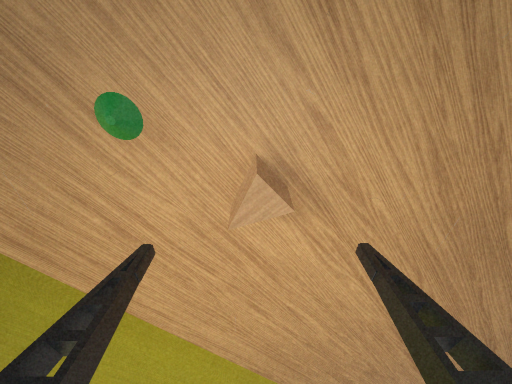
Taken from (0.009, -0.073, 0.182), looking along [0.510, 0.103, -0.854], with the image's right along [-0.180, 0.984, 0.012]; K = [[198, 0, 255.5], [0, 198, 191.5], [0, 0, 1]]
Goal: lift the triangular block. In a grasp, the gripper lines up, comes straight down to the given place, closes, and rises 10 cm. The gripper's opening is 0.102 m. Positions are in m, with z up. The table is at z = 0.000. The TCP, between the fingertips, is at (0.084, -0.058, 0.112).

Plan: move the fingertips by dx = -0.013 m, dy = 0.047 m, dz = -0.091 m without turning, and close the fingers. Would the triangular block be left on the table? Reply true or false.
true

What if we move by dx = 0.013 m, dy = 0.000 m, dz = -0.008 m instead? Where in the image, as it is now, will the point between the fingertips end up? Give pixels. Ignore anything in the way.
(251, 252)

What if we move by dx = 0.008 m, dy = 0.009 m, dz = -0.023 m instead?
(267, 231)
